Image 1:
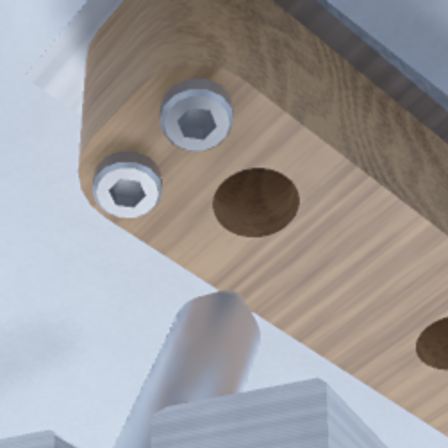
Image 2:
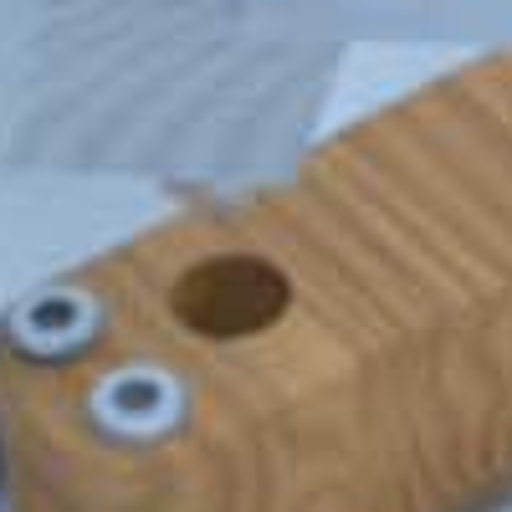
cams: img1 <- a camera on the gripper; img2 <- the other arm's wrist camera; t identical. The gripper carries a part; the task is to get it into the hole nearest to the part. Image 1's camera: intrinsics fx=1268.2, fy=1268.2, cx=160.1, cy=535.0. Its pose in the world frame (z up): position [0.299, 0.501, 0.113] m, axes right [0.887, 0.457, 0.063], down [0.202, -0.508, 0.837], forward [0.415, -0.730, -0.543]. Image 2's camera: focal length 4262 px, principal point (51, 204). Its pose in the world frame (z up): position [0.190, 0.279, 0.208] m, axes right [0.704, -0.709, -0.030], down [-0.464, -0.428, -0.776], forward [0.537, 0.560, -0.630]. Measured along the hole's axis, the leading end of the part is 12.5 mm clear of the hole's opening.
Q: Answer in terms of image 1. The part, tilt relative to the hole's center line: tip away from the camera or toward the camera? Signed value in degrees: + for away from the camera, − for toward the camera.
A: 13
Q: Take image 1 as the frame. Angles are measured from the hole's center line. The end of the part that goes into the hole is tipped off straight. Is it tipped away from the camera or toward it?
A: away
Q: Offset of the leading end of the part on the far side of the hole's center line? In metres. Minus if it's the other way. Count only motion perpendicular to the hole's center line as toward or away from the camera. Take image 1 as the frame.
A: 0.0016
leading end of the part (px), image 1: (228, 306)
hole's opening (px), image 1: (256, 203)
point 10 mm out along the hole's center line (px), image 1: (260, 273)
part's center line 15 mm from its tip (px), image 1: (190, 397)
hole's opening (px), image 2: (230, 296)
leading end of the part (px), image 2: (230, 192)
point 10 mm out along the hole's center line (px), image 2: (218, 187)
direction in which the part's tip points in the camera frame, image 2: [0.37, 0.56, 0.74]
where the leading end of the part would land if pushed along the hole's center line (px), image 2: (244, 329)
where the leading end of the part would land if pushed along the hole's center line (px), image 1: (225, 218)
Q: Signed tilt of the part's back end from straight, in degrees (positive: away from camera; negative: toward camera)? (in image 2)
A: -10°
